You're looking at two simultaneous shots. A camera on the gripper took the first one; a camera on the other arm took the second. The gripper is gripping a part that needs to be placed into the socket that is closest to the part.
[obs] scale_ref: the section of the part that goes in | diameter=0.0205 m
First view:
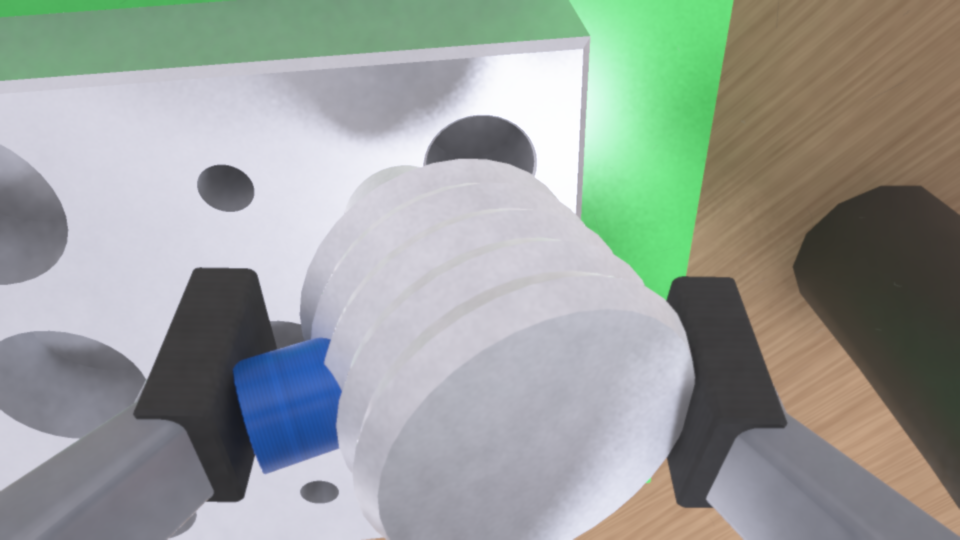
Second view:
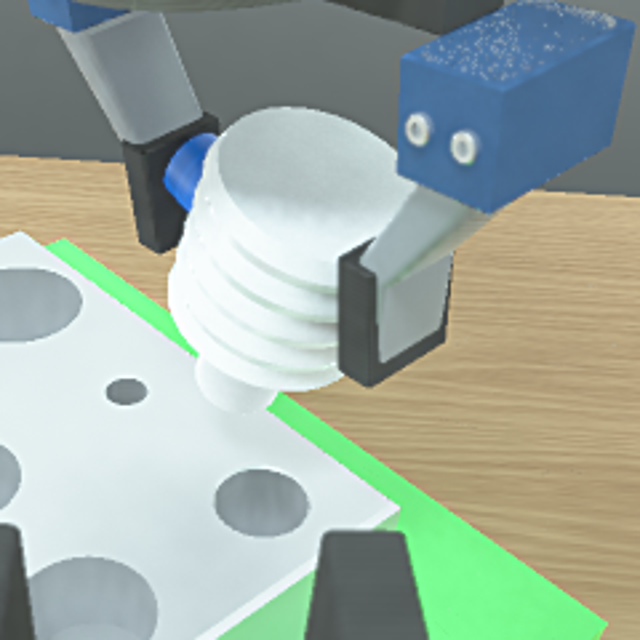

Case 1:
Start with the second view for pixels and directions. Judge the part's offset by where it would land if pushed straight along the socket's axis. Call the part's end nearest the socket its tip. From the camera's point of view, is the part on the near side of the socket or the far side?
The far side.
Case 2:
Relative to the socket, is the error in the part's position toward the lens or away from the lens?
Away from the lens
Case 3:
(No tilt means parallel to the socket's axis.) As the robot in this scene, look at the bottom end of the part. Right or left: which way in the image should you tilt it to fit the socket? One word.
right
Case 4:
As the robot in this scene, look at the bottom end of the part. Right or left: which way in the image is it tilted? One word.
left
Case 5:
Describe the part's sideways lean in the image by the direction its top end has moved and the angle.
Right, 14°
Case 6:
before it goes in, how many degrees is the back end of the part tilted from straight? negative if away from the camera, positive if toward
+11°
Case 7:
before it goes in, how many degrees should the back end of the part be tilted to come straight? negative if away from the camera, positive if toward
-11°
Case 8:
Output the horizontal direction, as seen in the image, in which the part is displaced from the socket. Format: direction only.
left
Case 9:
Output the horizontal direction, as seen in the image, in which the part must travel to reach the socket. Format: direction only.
right
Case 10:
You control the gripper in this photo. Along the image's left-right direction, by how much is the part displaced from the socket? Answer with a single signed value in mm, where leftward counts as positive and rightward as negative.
+8.6 mm
